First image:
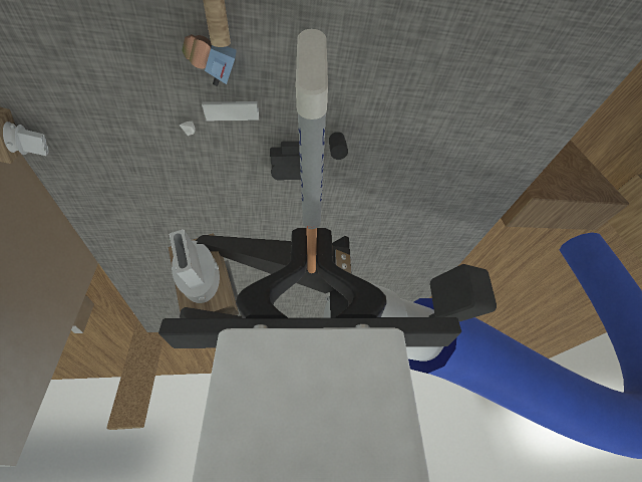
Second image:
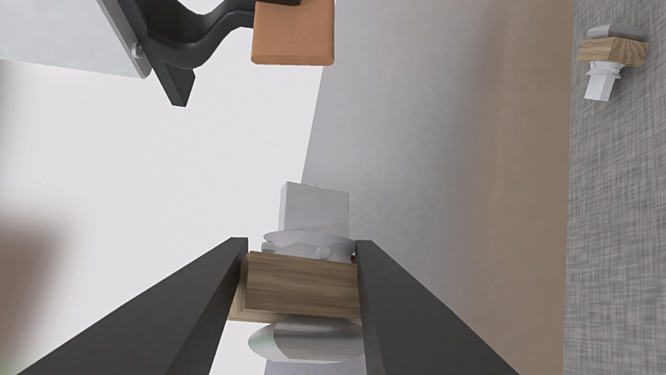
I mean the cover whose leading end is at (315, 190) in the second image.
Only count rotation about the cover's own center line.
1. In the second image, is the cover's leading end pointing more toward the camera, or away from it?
away
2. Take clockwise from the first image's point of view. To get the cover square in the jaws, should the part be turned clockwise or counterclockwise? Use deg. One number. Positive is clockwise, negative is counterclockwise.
21.0
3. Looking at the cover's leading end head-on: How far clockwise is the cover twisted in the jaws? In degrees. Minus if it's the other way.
-21.0
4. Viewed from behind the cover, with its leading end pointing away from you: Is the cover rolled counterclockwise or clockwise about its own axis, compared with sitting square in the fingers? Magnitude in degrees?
clockwise, 21.0°
